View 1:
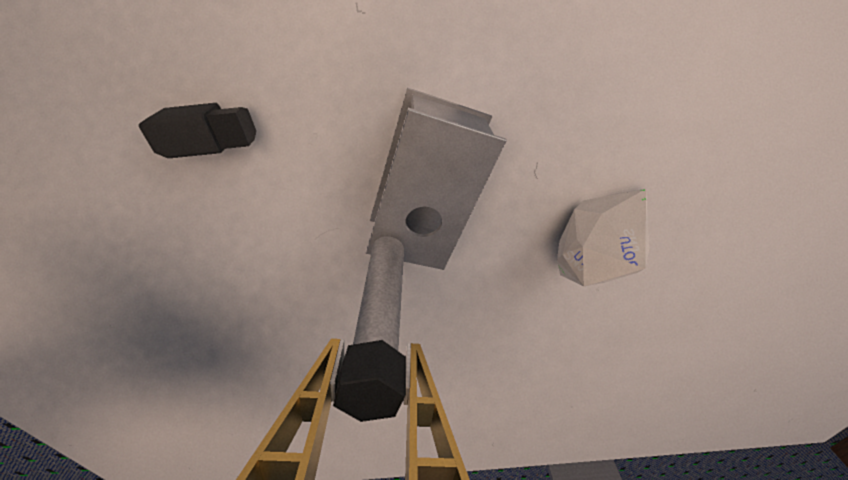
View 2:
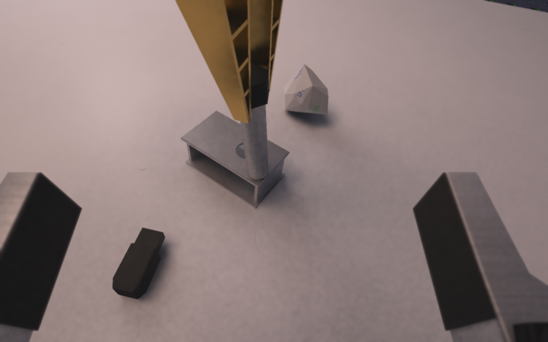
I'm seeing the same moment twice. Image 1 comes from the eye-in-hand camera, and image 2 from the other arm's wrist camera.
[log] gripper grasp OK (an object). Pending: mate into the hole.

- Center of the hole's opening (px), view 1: (423, 222)
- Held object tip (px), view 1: (388, 250)
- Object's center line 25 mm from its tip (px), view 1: (384, 277)
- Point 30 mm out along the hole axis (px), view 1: (427, 259)
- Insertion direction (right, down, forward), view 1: [-0.05, -0.61, 0.79]
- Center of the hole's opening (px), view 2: (246, 150)
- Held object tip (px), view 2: (257, 170)
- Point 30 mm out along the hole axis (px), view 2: (248, 125)
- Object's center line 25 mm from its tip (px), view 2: (256, 150)
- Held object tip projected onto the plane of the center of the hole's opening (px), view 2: (257, 172)
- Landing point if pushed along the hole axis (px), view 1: (388, 247)
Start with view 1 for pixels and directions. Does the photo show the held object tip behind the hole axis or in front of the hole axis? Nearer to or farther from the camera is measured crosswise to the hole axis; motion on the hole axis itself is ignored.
Behind
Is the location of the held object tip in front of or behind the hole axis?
Behind
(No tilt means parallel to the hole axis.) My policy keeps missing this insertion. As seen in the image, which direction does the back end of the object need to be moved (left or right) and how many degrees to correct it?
Right, 2 degrees
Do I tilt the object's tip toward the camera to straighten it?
Yes.
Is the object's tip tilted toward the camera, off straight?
No.
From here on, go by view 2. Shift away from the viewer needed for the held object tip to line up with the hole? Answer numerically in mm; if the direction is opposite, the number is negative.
24
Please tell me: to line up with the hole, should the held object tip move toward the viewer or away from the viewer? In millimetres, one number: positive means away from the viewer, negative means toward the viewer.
24
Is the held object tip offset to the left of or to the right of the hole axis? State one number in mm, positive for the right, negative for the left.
10
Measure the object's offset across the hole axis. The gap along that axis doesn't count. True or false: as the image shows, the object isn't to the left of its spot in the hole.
True
